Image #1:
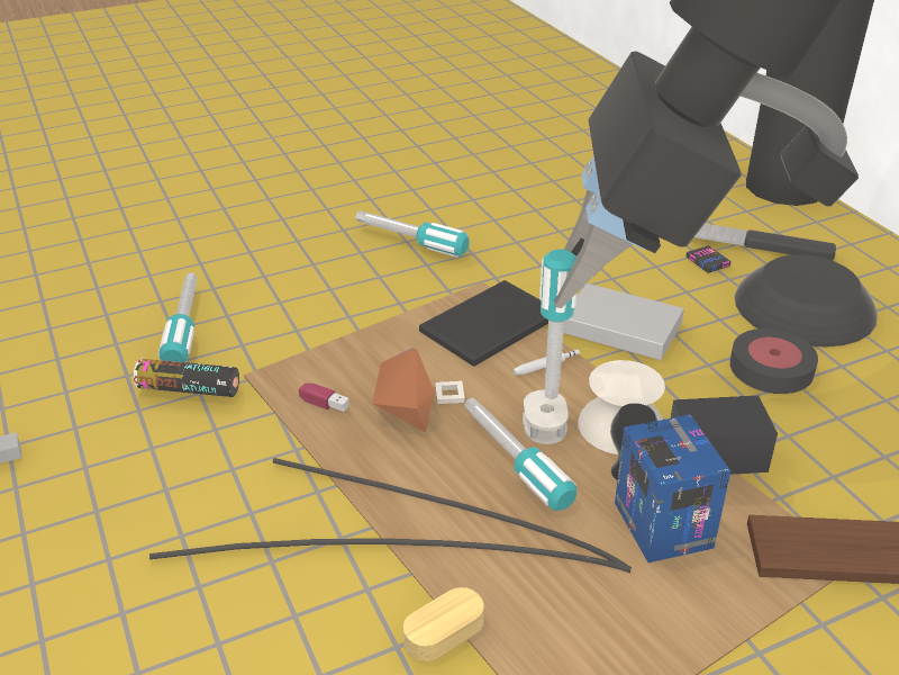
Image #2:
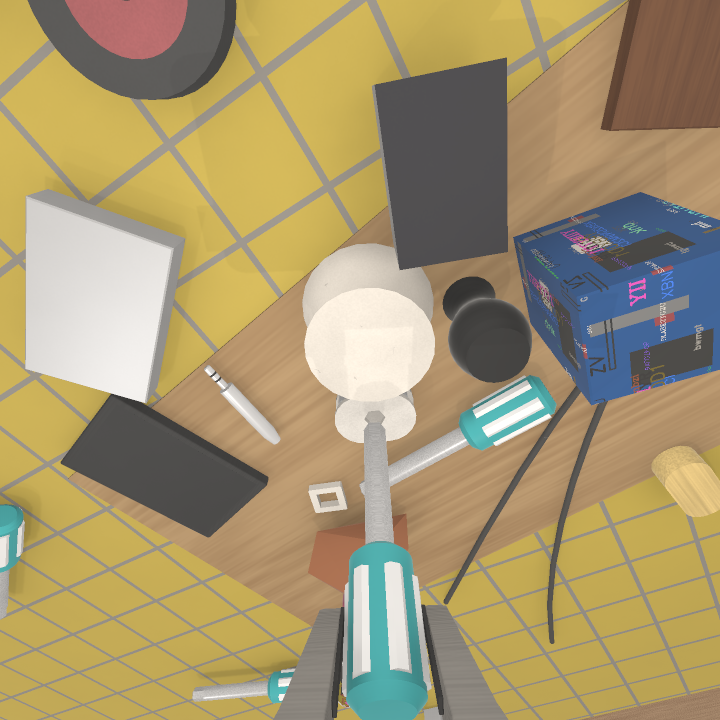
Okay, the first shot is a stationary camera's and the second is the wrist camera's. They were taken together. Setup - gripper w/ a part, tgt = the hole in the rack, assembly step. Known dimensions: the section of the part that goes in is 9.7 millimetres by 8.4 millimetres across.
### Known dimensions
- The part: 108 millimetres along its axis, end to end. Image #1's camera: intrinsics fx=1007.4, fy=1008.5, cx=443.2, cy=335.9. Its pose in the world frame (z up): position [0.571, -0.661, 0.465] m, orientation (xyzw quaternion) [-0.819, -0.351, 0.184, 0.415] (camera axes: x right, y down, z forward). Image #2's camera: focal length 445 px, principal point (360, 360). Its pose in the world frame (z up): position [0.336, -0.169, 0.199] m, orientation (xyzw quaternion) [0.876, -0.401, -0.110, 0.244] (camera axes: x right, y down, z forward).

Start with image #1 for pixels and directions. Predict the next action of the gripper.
Roll the part 4.3 deg counterclockwise, as seen from its tail end. Shift the part 2 mm left and 1 mm closer to the camera. Then guide it straight in.
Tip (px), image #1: (551, 395)
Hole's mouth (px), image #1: (546, 408)
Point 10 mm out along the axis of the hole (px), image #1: (547, 396)
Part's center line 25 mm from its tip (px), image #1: (553, 365)
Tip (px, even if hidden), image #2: (374, 428)
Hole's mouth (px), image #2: (374, 418)
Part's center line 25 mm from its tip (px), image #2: (376, 468)
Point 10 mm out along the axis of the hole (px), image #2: (375, 432)
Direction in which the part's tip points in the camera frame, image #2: [0.00, -0.52, 0.86]
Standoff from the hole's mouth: 11 mm
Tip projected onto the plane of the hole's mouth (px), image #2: (373, 414)
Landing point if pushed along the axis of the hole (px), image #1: (550, 407)
